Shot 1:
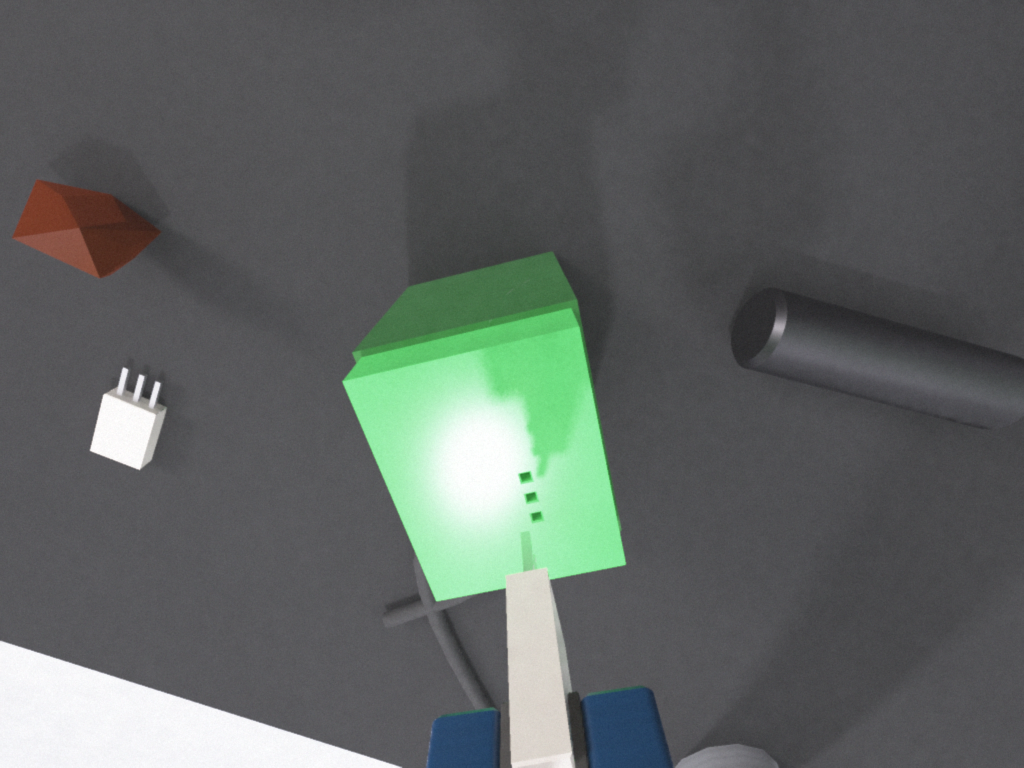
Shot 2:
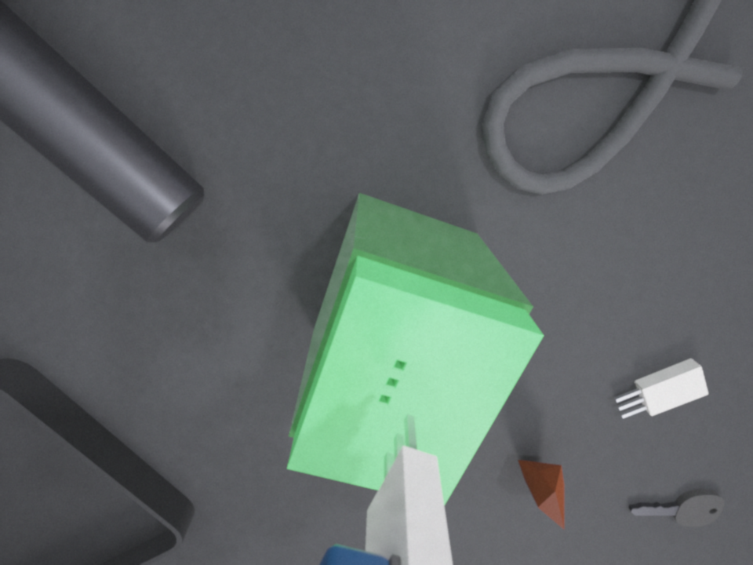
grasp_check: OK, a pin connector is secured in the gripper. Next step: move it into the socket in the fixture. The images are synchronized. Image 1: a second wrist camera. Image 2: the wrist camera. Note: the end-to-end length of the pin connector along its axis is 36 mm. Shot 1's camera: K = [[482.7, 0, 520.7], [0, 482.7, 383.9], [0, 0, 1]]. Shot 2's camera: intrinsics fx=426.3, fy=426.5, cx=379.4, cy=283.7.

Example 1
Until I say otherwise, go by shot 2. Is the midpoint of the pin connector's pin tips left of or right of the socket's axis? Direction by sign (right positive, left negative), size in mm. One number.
0.6
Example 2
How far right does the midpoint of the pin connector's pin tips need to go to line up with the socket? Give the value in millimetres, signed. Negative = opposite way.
-0.6
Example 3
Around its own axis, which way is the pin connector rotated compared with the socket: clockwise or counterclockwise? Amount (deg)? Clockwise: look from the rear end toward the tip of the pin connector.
2° clockwise
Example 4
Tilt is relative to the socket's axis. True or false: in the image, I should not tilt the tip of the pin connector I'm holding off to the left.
False
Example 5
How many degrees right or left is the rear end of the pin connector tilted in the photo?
2° left.
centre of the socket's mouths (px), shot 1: (531, 497)
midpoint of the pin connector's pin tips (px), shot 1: (531, 557)
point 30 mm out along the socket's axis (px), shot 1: (539, 625)
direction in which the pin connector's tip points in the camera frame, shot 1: [-0.05, -0.40, 0.92]
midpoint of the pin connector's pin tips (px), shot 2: (398, 436)
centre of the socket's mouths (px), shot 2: (391, 383)
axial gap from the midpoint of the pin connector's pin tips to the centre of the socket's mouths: 16.5 mm
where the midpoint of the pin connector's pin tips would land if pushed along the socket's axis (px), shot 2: (394, 384)
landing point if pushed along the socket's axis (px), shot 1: (528, 498)
